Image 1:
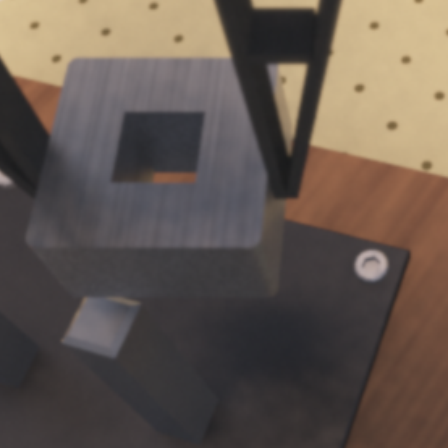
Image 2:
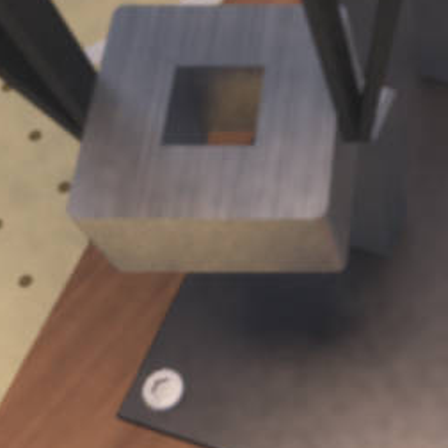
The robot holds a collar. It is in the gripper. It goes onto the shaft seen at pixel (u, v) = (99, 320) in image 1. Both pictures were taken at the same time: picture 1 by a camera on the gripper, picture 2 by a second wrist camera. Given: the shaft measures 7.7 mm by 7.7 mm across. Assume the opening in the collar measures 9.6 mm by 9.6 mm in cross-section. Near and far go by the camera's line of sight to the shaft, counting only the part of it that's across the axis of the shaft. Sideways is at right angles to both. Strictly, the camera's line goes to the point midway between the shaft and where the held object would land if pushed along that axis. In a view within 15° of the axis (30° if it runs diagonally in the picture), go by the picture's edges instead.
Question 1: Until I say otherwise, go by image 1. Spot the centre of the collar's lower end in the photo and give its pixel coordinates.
[186, 205]
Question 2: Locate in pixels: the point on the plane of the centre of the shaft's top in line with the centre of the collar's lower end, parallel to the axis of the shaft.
[200, 229]
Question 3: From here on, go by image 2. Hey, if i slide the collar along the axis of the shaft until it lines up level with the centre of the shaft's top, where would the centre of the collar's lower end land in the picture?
[254, 192]
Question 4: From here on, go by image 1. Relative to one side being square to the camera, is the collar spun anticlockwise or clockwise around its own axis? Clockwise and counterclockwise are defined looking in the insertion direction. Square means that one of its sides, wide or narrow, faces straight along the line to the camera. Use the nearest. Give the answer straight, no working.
clockwise
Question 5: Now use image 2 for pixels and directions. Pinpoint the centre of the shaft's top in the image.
[357, 103]
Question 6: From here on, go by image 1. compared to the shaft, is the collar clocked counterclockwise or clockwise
counterclockwise
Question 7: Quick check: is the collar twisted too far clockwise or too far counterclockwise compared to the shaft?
counterclockwise
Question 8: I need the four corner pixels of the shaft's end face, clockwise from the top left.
[89, 293], [130, 305], [109, 348], [67, 335]
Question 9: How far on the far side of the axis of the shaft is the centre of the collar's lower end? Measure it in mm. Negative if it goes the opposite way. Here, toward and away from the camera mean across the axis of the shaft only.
2.6
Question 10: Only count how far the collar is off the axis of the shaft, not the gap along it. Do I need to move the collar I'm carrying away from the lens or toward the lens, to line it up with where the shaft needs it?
I need to move it toward the lens.
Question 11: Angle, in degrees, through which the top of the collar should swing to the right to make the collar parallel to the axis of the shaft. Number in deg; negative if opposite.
-1.8
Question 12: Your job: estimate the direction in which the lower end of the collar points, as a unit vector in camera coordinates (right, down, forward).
[0.00, 0.51, 0.86]
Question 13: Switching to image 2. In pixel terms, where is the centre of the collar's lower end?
[244, 167]
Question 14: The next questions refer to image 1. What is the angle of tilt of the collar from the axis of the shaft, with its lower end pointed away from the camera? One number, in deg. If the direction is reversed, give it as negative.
2.7
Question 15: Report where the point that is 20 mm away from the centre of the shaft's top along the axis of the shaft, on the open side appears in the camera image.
[35, 252]
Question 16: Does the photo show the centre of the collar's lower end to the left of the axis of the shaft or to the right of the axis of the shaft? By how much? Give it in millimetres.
right, 17.0 mm
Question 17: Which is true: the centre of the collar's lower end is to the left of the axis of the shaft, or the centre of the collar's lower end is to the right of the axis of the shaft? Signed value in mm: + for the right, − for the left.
17.0
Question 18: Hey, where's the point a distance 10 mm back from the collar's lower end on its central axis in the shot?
[168, 166]
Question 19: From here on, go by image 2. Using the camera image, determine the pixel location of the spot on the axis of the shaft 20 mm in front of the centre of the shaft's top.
[343, 15]
